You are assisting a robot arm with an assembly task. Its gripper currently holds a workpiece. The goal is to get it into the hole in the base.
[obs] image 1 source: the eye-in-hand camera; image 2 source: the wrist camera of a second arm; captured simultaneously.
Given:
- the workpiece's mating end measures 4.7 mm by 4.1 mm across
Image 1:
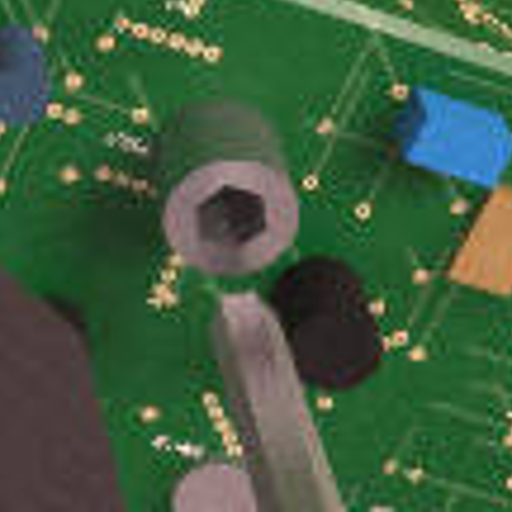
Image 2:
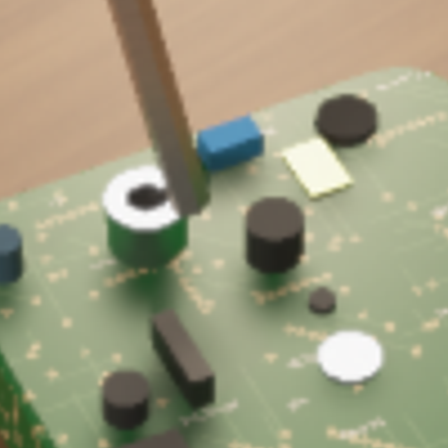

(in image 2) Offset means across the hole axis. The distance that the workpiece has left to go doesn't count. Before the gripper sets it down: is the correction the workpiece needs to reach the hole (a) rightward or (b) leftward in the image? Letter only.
b
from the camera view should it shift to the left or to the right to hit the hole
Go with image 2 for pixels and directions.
to the left
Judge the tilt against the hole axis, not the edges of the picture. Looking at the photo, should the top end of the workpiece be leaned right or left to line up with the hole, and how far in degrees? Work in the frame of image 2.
Right, 13°
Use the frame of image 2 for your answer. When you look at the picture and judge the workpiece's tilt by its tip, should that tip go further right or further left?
The tip should go further left.
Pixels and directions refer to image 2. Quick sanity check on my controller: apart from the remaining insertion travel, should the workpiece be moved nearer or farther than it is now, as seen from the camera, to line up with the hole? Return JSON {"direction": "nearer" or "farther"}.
{"direction": "farther"}
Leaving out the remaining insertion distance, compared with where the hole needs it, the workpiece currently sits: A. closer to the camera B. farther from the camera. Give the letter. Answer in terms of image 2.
A
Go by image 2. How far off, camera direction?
4.1 mm too close to the camera.
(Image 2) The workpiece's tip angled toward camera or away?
toward
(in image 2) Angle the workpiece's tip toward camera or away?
away
